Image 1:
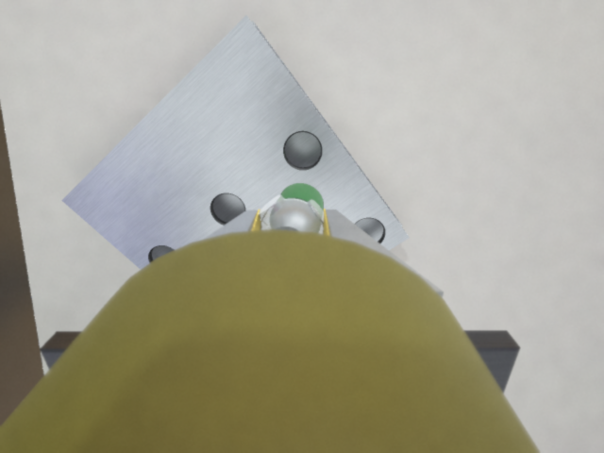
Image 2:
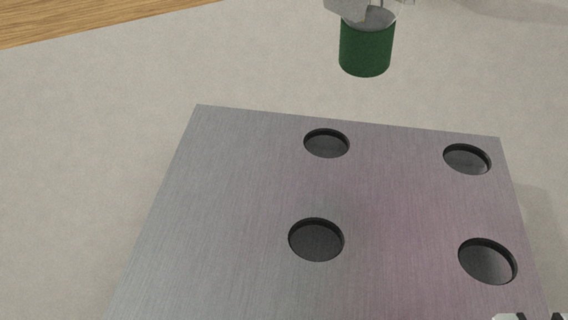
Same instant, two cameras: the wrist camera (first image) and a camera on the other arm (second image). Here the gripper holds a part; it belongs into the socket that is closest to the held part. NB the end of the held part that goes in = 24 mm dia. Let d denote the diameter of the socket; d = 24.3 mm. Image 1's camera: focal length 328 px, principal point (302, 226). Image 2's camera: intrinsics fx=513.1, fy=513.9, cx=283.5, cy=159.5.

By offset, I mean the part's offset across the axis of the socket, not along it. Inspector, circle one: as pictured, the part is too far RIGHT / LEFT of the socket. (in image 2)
Right
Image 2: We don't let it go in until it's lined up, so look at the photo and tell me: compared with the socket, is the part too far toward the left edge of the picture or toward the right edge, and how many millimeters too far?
Toward the right edge, 13.1 mm
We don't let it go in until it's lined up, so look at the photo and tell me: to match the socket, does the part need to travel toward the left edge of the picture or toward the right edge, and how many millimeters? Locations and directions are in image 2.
Toward the left edge, 13.1 mm
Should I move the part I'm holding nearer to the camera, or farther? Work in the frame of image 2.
I should move it farther.
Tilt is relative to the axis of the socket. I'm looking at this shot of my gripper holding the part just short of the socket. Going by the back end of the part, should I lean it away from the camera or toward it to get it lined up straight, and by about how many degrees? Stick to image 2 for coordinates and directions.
Away from the camera, 4°
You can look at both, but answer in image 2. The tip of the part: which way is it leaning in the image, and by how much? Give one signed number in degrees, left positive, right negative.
-3°
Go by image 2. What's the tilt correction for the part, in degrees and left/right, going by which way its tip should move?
3° left
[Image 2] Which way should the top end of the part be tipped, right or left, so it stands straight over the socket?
It should be tipped right.
